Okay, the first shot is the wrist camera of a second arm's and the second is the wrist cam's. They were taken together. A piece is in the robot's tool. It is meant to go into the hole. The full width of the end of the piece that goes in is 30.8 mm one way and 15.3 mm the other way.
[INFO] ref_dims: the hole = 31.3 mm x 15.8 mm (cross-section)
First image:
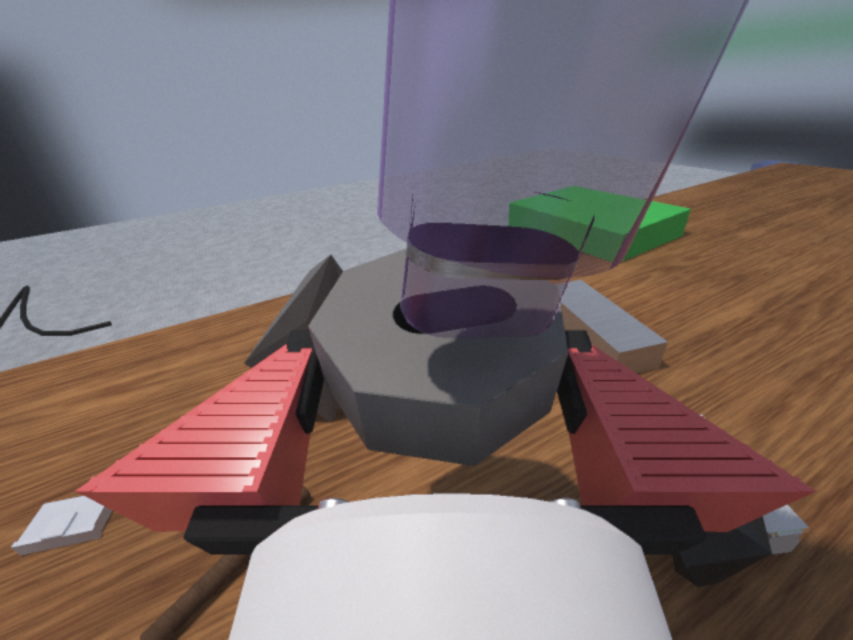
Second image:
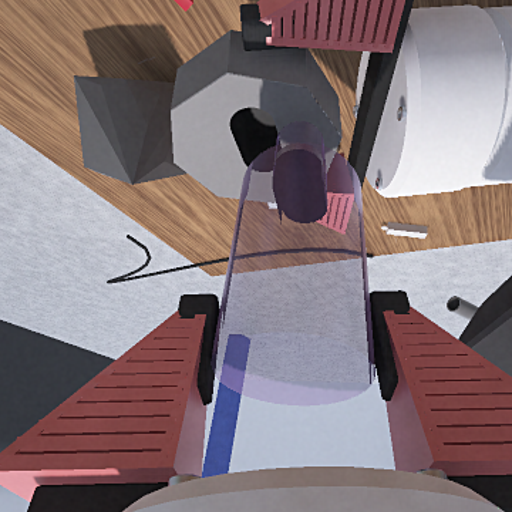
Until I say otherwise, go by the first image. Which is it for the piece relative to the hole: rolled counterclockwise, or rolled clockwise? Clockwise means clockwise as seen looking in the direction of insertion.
clockwise
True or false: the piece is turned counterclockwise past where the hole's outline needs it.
False
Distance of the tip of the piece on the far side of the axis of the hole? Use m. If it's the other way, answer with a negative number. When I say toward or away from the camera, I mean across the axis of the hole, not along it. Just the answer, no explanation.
-0.016
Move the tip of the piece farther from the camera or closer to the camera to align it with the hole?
farther
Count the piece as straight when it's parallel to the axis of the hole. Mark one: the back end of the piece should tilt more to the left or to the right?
left
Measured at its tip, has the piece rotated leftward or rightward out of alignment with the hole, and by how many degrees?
Leftward, 9°
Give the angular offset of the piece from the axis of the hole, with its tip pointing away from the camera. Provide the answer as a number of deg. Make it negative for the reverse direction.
-5
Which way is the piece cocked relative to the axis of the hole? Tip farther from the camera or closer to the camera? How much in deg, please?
5° closer
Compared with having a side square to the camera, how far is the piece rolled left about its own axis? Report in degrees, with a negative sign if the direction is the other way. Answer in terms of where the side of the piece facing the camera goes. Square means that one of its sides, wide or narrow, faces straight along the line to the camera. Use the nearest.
-25
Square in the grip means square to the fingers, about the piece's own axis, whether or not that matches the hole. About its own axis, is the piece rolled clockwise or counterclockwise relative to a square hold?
counterclockwise
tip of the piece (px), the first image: (476, 314)
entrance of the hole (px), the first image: (455, 308)
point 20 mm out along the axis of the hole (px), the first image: (456, 234)
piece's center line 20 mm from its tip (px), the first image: (501, 217)
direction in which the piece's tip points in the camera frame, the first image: [-0.13, 0.80, 0.58]
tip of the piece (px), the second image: (303, 159)
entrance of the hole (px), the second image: (258, 143)
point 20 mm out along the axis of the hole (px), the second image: (256, 186)
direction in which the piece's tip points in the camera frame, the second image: [0.06, -0.81, 0.58]
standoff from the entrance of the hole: 0.011 m
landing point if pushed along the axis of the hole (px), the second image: (302, 136)
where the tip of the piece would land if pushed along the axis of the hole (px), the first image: (474, 352)
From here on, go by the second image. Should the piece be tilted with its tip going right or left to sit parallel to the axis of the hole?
left
